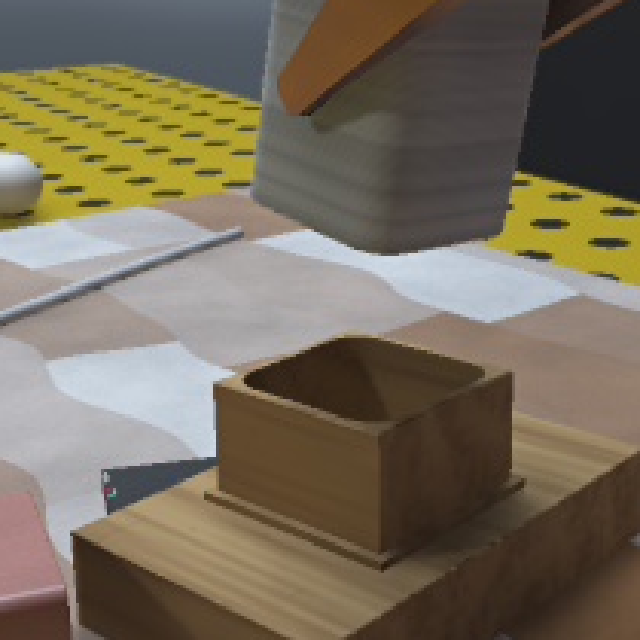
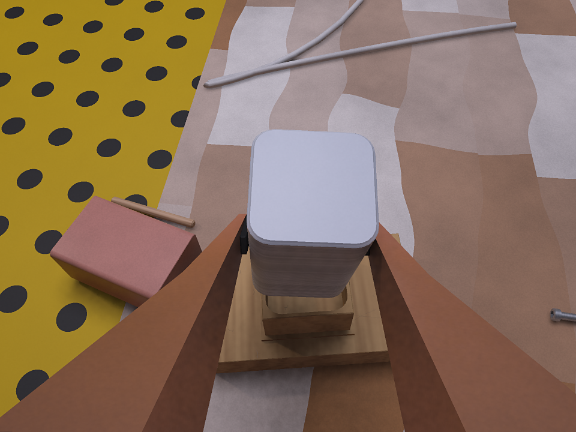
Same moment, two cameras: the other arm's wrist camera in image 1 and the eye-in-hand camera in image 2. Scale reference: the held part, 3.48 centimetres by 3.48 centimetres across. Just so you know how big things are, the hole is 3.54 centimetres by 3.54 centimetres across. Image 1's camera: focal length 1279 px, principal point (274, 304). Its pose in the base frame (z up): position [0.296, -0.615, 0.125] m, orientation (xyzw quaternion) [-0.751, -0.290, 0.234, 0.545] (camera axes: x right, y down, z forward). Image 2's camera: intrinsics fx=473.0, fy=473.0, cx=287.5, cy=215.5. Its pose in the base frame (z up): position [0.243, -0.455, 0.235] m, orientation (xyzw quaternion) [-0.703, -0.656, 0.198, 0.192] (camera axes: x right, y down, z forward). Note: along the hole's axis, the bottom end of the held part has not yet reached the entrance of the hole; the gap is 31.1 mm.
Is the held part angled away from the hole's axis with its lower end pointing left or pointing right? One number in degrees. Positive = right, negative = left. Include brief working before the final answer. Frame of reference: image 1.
Lower end at (375, 216)
20 mm back along its center line: (393, 102)
If it were straight, that would be at (373, 99)
The difference has a component of 19.7 px right
At about 6.02 px/mm, that's 19.7 / 6.02 = 3.3 mm
Its back end leans asin(3.3 / 20) = 9° that way, so its lower end points left
=> -9
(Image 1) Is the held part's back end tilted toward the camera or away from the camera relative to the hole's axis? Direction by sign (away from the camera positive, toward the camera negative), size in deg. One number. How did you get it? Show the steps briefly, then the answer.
If it were straight, the held part would be seen about 77° from end-on
It's seen about 74° from end-on
Its back end leans 77 - 74 = 3° toward the camera, so its lower end points away from the camera
=> -3
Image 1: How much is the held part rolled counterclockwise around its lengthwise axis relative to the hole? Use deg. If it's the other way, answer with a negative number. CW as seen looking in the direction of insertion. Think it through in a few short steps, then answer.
Across its lower end, its midline runs from (310, 188) to (446, 246)
Matched to the hole, that would run from (305, 189) to (452, 245)
So it's rolled about 5° clockwise
=> -5
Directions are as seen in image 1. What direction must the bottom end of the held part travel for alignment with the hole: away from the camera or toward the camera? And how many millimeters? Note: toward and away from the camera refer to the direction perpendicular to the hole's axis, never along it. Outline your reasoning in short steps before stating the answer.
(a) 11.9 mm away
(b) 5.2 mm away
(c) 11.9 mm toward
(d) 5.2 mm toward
Image 1: lower end at (375, 216), hole at (363, 375)
Image 2: lower end at (299, 252), hole at (304, 274)
Let g be the gap along the axis, d the offset away from image 1's camera, and s the offset to the right in image 1
s ≈ 2.4 mm
In image 1 it looks 27.3 mm out along the axis: 0.94 g + 0.35 d = 27.3
In image 2 it looks -2.0 mm across the axis (right is positive): 0.71 d + 0.7 s = -2.0
Solving: g = 31.0 mm, d = -5.2 mm
=> b
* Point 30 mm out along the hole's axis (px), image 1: (361, 215)
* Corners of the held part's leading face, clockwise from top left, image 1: (240, 197), (374, 180), (510, 235), (376, 259)
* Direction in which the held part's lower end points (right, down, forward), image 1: [-0.13, 0.93, 0.36]
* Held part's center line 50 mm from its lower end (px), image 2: (310, 196)
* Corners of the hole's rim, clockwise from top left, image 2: (263, 241), (339, 236), (349, 309), (266, 315)
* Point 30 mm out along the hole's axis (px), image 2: (304, 241)
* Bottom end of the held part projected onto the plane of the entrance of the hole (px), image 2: (299, 285)
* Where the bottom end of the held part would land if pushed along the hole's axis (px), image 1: (377, 385)
